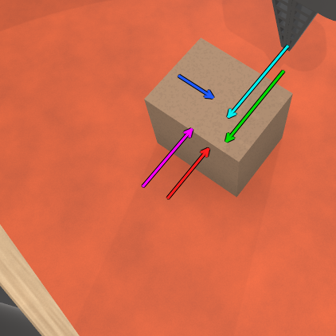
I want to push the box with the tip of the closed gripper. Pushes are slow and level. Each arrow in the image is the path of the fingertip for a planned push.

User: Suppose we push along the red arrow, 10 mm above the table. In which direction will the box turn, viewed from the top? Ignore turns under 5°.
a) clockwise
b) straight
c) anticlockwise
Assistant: b
